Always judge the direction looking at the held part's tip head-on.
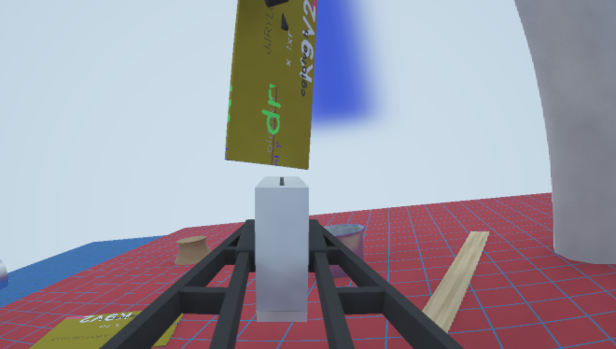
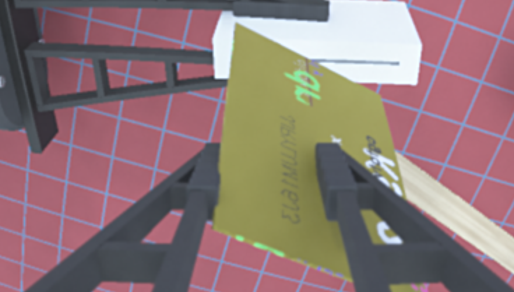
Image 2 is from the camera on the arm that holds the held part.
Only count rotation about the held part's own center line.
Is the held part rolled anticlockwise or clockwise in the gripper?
Anticlockwise
